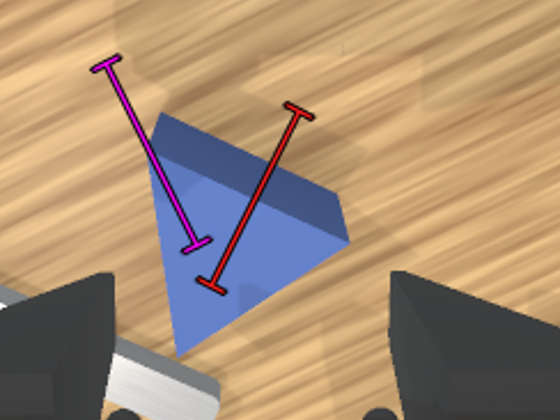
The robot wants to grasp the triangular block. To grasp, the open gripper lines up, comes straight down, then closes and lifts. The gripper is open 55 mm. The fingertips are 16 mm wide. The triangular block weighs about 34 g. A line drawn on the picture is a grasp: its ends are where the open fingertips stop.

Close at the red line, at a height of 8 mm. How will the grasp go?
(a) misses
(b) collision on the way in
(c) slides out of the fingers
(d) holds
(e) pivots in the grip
b
